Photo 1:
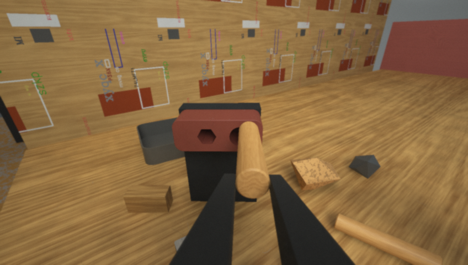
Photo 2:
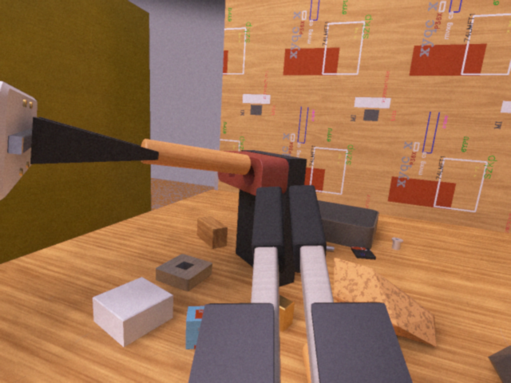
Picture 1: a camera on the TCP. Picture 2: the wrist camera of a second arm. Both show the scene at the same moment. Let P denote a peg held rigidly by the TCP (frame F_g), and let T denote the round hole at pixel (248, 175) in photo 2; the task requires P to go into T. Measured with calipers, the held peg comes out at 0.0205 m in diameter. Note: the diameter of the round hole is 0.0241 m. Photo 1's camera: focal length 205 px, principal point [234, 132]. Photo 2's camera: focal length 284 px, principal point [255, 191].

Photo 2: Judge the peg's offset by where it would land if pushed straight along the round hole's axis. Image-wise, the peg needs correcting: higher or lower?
Lower

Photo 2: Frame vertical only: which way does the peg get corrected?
Toward the bottom

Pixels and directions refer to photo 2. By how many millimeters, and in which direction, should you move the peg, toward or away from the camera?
11 mm away from the camera

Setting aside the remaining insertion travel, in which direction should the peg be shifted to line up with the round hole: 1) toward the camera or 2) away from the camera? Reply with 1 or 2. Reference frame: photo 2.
2

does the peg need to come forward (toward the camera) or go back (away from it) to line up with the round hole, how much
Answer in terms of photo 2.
back, 11 mm

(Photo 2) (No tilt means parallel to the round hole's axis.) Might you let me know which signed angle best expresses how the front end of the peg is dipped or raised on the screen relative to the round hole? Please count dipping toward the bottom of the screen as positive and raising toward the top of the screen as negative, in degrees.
+7°

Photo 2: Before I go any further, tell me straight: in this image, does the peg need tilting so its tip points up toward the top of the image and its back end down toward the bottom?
Yes
